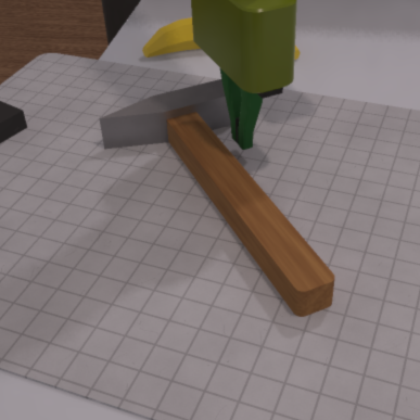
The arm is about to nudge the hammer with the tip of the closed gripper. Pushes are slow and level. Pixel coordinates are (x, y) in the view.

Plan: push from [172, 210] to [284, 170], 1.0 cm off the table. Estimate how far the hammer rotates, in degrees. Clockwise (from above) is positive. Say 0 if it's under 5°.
-35
